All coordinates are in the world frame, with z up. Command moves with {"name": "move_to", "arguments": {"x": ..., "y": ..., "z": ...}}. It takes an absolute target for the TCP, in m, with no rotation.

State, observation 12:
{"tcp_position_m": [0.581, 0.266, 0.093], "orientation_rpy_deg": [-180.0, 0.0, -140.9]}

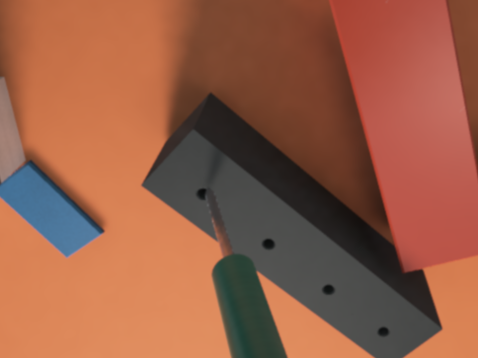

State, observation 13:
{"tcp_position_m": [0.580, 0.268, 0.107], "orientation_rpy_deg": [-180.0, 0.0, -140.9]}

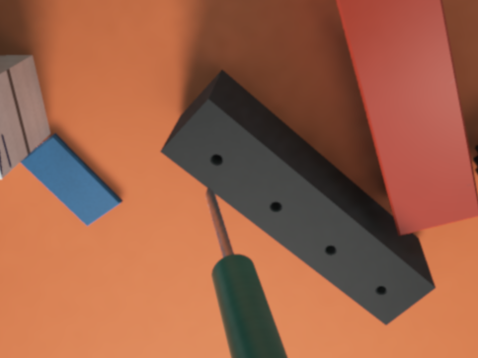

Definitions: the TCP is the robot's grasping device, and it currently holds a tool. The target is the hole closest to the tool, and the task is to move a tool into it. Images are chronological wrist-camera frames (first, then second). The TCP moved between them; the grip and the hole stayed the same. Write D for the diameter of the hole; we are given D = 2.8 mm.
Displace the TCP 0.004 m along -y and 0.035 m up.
{"name": "move_to", "arguments": {"x": 0.580, "y": 0.264, "z": 0.142}}
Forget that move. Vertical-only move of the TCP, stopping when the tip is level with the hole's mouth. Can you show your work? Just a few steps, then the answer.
Now at [0.580, 0.268, 0.107]
Move by [0.000, 0.000, -0.015]
x: 0.580 + 0.000 = 0.580
y: 0.268 + 0.000 = 0.268
z: 0.107 - 0.015 = 0.092
=> {"name": "move_to", "arguments": {"x": 0.580, "y": 0.268, "z": 0.092}}
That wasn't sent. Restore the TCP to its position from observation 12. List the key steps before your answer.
Now at [0.580, 0.268, 0.107]
Move by [0.001, -0.002, -0.014]
x: 0.580 + 0.001 = 0.581
y: 0.268 - 0.002 = 0.266
z: 0.107 - 0.014 = 0.093
=> {"name": "move_to", "arguments": {"x": 0.581, "y": 0.266, "z": 0.093}}
